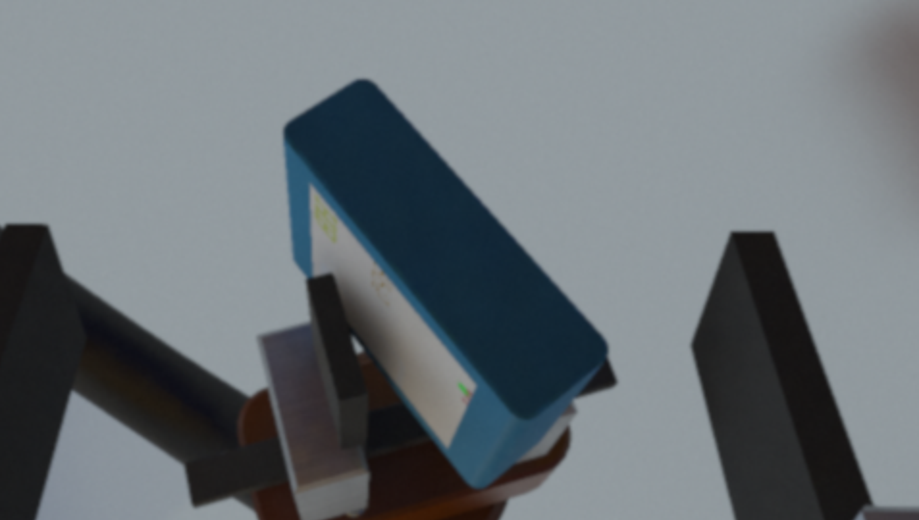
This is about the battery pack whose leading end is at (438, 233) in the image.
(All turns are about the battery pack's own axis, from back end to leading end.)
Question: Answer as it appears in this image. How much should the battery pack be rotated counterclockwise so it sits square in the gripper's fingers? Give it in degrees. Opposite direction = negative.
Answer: -21.7
